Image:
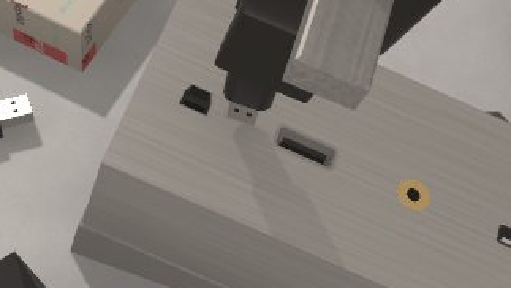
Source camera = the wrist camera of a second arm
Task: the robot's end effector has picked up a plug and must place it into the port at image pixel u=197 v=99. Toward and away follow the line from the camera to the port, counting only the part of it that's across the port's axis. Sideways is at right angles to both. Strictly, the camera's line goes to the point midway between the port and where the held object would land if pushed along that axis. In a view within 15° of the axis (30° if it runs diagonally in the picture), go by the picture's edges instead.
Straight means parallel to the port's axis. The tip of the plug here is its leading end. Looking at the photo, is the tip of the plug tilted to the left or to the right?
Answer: To the right.

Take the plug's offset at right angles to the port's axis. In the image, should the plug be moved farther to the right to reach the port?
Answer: No

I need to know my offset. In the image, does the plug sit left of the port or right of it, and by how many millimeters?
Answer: Right of it, 13.0 mm

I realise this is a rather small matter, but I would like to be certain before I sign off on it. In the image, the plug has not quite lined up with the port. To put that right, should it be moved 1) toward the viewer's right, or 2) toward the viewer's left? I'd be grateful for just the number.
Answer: 2

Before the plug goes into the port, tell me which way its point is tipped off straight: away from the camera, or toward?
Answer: Away

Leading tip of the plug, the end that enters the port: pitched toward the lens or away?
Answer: Away

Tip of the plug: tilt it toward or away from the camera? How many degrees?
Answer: Toward, 9°
